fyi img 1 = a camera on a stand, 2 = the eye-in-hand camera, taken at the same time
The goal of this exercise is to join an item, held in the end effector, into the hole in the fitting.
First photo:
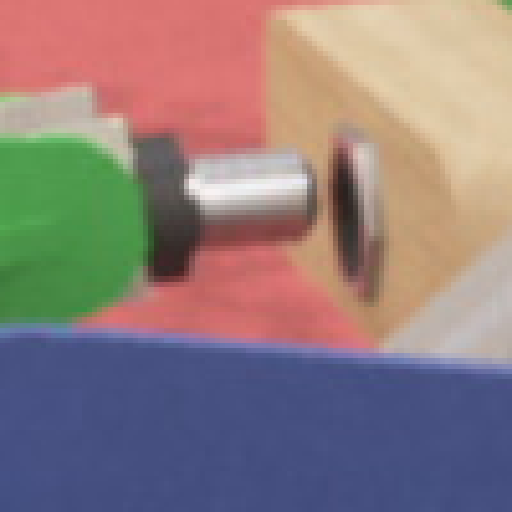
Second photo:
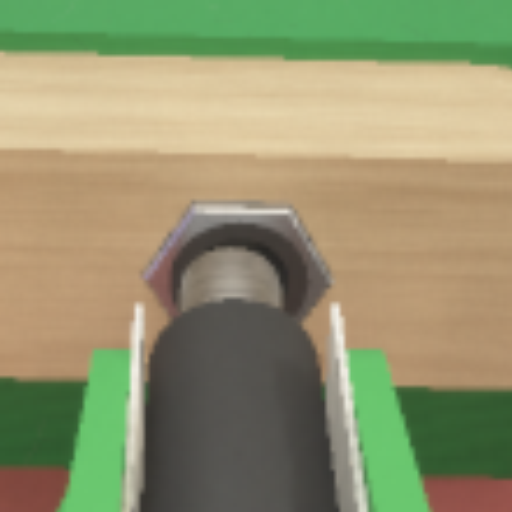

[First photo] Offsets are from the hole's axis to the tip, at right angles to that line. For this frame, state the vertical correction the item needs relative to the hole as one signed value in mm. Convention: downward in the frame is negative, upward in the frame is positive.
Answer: -2.4 mm
